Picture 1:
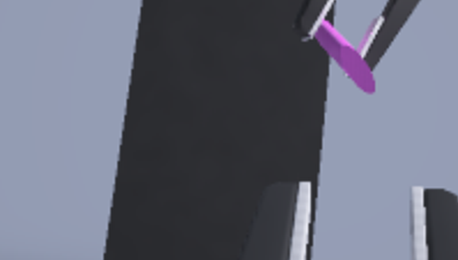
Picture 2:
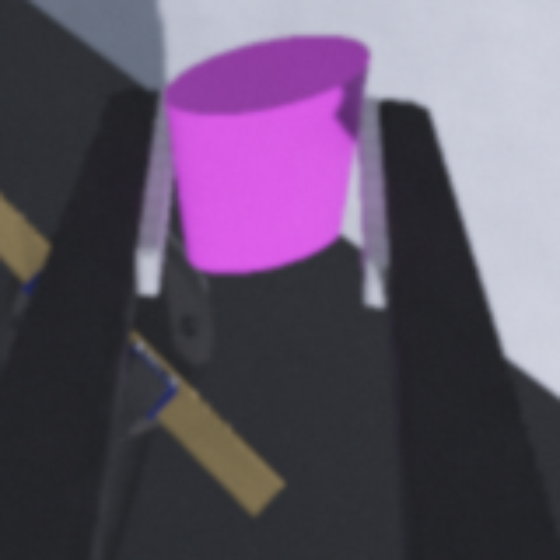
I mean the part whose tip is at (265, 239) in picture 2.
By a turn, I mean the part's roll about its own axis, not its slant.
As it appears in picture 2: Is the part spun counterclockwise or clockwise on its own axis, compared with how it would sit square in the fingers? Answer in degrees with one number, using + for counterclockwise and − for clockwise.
16
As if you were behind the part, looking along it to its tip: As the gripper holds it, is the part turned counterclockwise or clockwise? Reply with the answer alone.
counterclockwise
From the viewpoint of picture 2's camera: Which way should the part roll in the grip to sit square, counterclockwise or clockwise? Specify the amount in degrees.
clockwise, 16°
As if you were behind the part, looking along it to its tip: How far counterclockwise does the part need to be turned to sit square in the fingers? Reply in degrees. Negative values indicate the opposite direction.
-16
